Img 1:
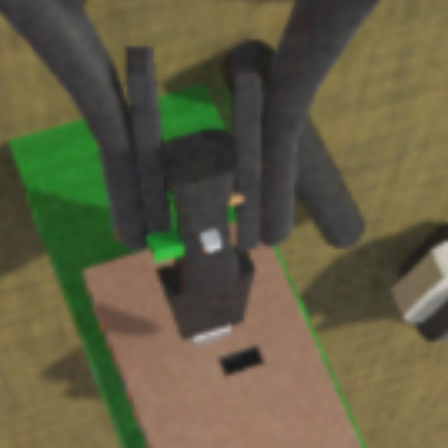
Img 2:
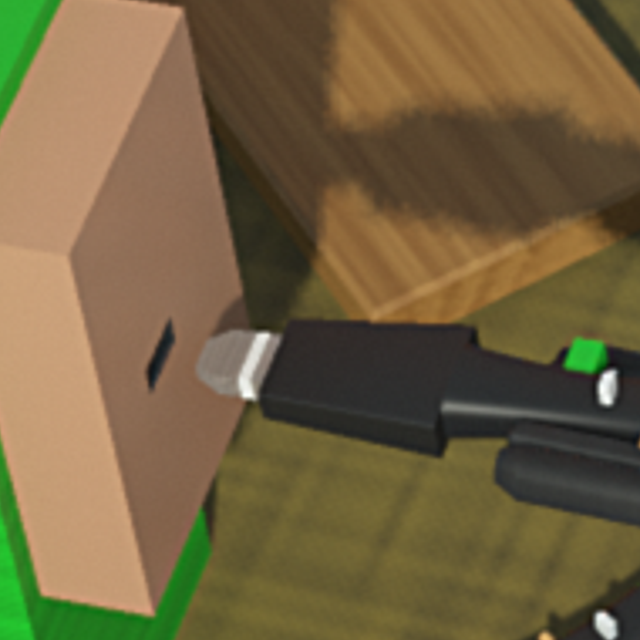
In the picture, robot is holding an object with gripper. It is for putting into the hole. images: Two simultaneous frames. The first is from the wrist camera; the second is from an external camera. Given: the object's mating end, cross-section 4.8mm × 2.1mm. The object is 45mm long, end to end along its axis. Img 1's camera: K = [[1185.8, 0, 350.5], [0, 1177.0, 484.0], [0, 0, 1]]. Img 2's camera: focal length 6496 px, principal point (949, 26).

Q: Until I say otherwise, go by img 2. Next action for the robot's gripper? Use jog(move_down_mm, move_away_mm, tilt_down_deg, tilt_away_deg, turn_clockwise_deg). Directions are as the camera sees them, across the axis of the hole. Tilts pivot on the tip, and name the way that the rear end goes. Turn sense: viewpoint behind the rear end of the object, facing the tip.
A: jog(0.3, -4.5, 2, 2, -2)
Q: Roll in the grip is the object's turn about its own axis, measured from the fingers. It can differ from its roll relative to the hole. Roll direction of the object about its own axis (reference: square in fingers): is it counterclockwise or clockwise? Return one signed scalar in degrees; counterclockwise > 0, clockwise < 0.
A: 16
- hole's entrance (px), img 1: (241, 360)
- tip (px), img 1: (210, 339)
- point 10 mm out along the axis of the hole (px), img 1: (240, 327)
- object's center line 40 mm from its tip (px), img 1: (200, 184)
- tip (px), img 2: (202, 358)
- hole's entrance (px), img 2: (160, 355)
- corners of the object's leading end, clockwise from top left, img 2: (207, 339), (210, 350), (198, 377), (195, 366)
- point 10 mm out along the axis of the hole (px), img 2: (284, 376)
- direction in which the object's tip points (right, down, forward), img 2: [-0.96, -0.11, 0.24]
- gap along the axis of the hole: 1.9 mm
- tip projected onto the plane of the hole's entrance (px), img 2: (179, 354)
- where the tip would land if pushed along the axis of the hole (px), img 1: (210, 345)
